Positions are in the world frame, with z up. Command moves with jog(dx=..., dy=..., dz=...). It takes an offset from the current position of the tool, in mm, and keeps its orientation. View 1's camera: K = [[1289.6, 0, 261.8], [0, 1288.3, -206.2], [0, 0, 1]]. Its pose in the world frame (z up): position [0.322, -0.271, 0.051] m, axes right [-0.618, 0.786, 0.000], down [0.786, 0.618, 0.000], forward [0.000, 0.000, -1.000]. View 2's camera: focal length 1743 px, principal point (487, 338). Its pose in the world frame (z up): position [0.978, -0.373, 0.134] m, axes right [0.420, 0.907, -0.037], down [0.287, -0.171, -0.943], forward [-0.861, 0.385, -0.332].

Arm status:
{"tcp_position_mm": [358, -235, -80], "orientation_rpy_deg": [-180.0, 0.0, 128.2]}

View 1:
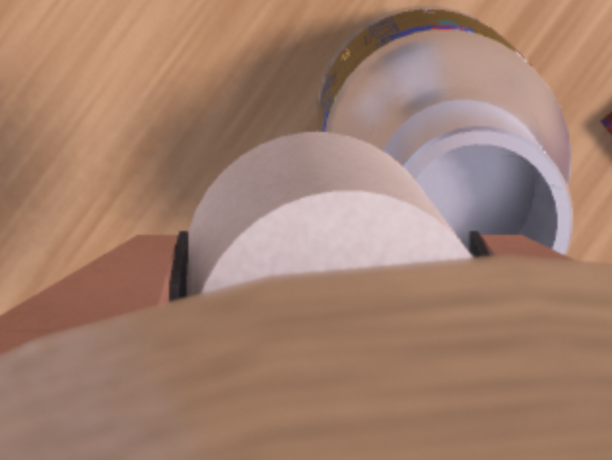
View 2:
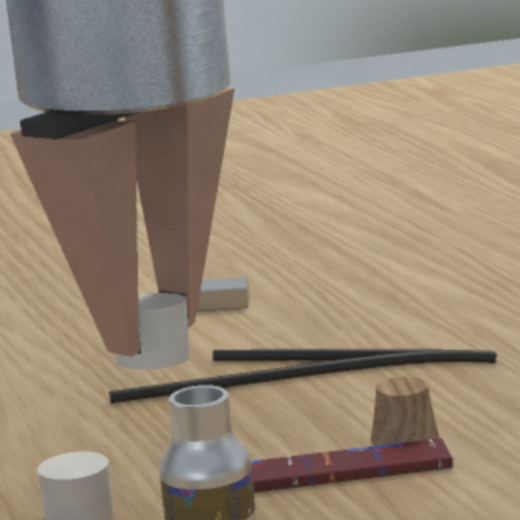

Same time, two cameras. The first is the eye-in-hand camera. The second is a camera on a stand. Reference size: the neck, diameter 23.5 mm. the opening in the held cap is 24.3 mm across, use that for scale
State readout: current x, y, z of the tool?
[358, -235, -80]
